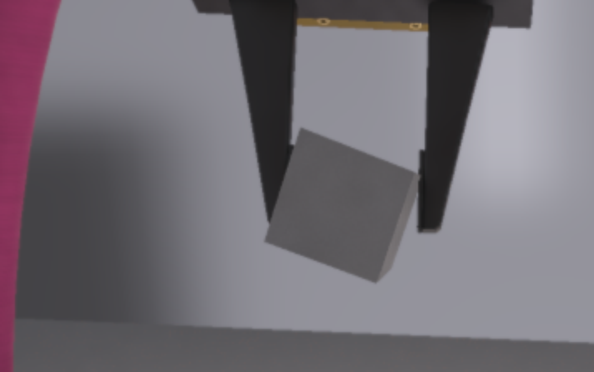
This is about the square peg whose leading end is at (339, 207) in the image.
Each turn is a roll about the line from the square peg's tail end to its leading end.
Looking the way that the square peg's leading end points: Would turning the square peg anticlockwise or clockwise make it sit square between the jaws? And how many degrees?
clockwise, 19 degrees
